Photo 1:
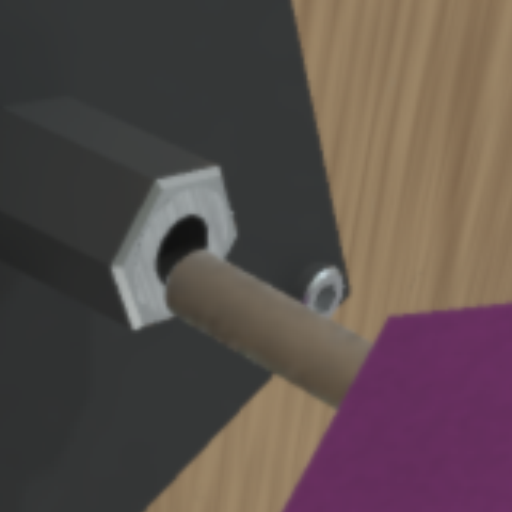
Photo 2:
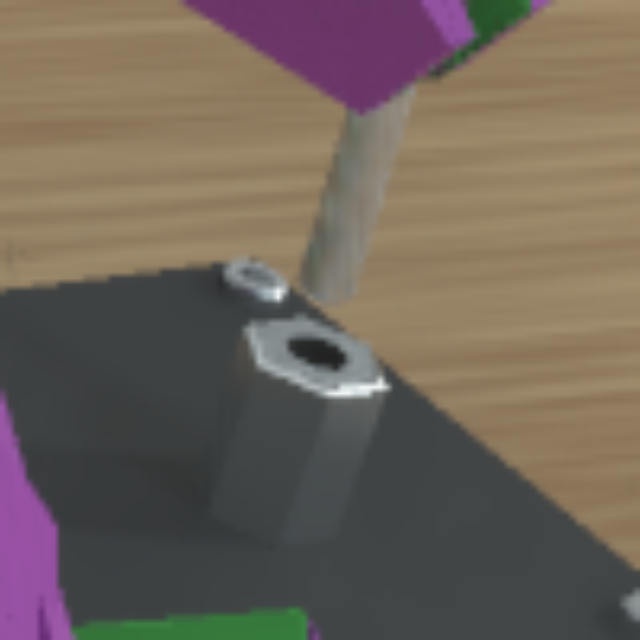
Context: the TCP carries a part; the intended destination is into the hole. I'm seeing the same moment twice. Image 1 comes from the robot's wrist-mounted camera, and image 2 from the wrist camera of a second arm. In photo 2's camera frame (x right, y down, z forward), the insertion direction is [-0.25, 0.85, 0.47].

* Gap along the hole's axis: 2.9 mm
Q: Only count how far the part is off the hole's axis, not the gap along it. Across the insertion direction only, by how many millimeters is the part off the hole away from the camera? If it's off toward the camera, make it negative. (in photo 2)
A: +2.9 mm
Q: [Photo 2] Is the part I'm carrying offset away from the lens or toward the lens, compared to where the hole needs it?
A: It's offset away from the lens.
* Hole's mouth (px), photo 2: (317, 352)
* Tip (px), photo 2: (323, 294)
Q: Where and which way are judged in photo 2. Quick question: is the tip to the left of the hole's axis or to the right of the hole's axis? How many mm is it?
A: Left, 1.0 mm
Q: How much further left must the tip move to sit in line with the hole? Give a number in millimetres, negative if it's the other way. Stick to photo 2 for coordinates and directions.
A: -1.0
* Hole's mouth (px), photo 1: (181, 250)
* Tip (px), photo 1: (183, 278)
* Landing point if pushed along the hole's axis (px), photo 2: (310, 330)
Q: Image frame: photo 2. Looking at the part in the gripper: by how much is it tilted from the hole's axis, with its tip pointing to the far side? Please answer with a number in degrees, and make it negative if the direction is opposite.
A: -2
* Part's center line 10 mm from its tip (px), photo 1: (319, 356)
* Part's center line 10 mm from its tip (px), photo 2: (362, 164)
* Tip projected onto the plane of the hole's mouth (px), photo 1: (145, 259)
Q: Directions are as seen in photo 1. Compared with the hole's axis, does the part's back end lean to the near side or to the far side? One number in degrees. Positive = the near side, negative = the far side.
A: 1
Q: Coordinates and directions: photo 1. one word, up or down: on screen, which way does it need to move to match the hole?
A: up
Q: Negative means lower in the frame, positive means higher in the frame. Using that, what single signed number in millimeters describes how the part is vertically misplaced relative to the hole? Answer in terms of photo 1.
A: -1.4 mm
